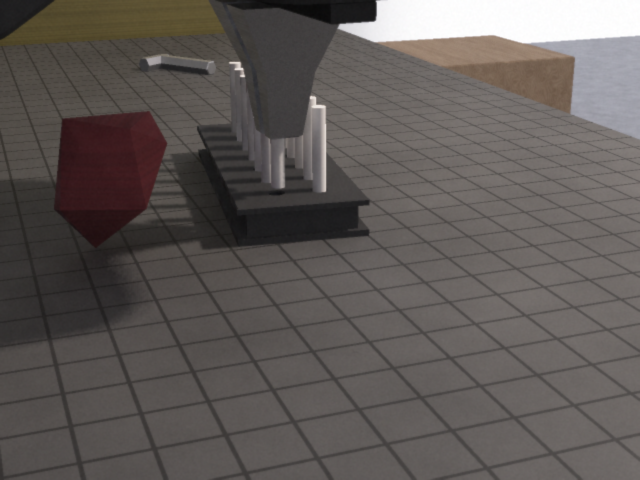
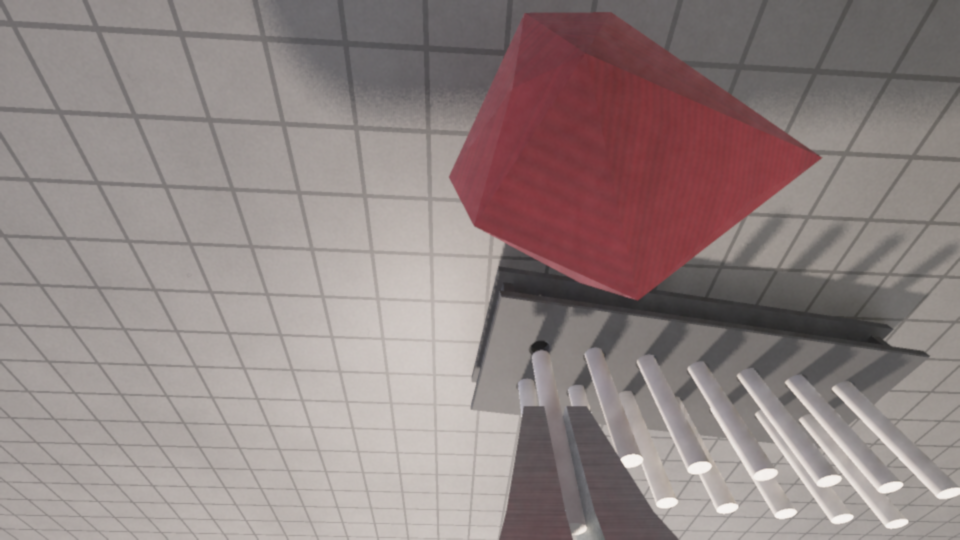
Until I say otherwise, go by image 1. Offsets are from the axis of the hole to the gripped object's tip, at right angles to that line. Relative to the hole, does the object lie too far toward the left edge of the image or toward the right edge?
It lies too far toward the right edge.
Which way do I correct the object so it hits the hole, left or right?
left
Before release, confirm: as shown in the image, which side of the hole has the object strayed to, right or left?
Right
